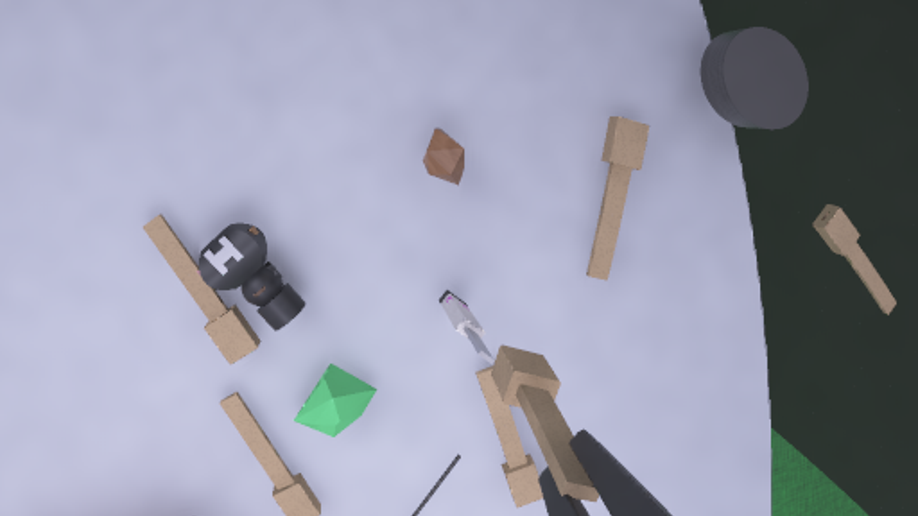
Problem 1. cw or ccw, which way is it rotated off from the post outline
ccw
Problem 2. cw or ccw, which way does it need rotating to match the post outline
cw
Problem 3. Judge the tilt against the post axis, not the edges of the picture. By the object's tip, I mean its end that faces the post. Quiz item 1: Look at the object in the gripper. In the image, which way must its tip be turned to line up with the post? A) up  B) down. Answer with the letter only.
B
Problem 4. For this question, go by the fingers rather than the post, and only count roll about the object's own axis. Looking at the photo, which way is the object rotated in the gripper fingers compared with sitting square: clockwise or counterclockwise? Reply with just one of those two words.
counterclockwise
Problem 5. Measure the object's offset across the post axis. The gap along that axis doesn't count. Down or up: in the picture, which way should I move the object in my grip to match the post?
down
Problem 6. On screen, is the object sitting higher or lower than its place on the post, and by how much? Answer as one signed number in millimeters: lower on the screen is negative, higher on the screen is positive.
+1 mm
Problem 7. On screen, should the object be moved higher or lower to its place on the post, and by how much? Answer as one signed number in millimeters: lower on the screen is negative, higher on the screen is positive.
-1 mm
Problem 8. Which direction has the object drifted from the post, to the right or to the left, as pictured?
It has drifted to the right.
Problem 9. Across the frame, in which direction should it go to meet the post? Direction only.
left
